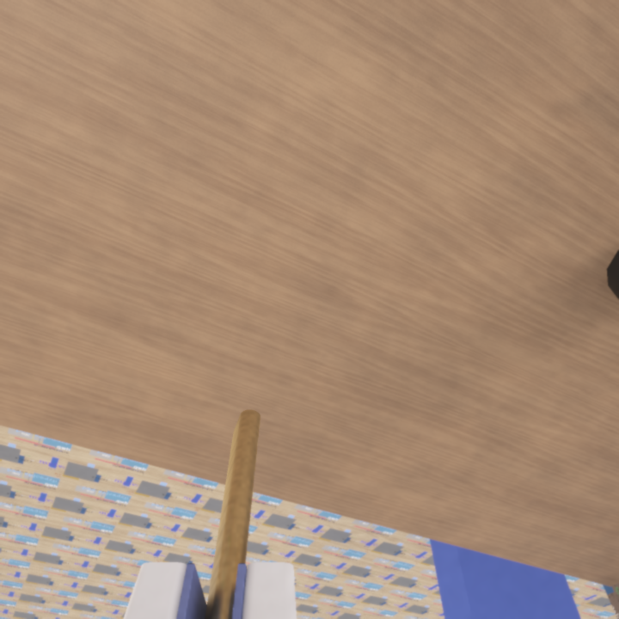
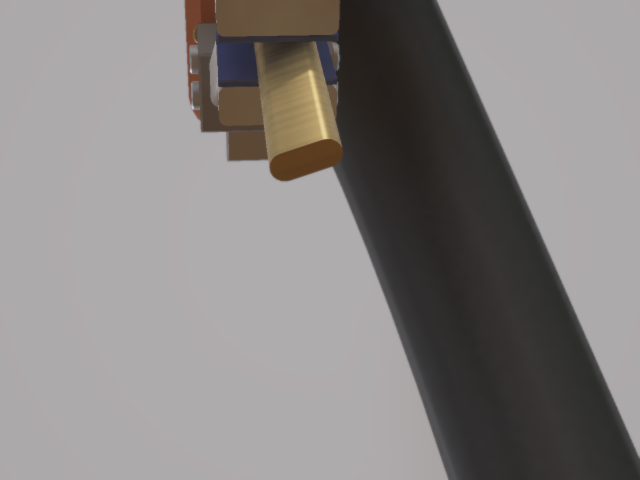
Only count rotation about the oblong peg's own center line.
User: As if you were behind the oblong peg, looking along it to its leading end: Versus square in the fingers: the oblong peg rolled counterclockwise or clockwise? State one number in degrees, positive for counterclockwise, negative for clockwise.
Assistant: -19

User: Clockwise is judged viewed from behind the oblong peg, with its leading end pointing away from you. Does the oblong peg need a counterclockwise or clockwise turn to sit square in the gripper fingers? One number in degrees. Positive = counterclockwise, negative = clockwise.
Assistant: 19

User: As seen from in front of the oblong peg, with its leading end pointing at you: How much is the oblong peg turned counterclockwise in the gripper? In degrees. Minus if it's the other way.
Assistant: 19

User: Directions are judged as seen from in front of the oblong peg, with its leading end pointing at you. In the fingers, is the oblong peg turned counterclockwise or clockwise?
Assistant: counterclockwise
